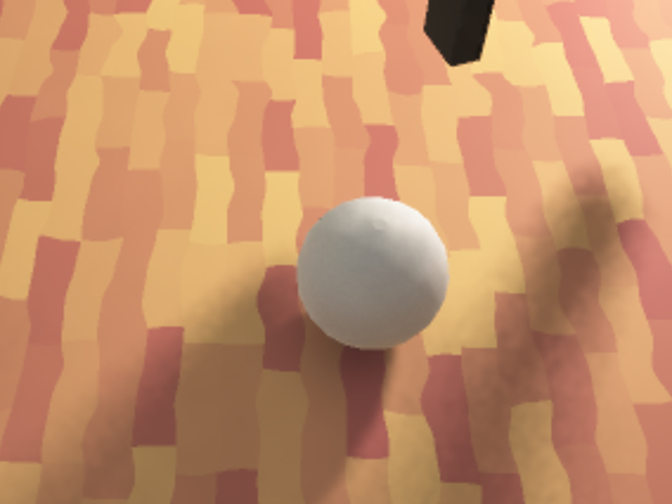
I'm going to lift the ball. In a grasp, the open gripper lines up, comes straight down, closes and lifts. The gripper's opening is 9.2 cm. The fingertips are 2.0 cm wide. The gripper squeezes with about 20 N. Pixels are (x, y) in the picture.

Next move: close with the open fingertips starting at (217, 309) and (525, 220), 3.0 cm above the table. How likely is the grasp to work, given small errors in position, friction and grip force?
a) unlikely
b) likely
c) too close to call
c
